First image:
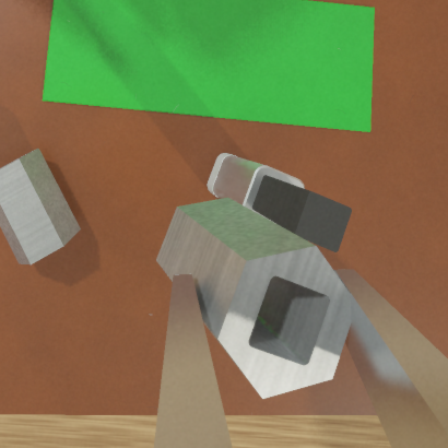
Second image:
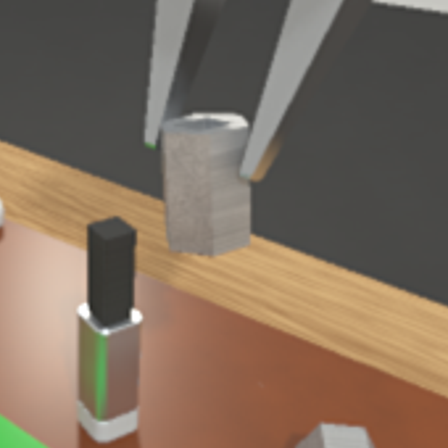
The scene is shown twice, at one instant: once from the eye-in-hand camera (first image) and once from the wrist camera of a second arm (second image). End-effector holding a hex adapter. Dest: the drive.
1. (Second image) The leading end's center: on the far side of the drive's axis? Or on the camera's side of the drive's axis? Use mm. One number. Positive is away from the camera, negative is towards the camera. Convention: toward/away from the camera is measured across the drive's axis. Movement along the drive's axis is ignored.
-11.8
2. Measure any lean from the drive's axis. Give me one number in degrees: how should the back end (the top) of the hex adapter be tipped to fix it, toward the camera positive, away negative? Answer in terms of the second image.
+8°
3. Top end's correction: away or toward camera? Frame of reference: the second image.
toward
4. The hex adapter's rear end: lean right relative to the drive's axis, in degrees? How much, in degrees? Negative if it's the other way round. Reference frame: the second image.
-6
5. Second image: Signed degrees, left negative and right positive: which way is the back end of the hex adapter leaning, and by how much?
-6°
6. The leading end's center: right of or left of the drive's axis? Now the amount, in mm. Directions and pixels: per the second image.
31.1 mm right
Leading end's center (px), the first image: (207, 249)
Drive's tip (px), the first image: (323, 221)
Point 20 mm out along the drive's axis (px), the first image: (365, 241)
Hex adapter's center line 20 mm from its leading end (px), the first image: (244, 280)
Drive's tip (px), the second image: (111, 227)
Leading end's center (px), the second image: (206, 240)
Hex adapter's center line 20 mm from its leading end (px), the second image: (204, 180)
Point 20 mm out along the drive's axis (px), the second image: (113, 173)
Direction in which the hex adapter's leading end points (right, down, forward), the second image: [0.10, 0.93, 0.34]
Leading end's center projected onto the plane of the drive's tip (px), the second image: (206, 249)
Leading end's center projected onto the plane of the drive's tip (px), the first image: (204, 245)
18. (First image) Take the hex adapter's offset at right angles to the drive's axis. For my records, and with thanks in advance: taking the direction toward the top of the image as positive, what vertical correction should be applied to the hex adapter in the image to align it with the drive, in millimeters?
+5.7 mm
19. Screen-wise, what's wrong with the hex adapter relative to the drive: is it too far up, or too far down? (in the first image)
It's too far down on the screen.
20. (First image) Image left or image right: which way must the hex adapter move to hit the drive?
Image right
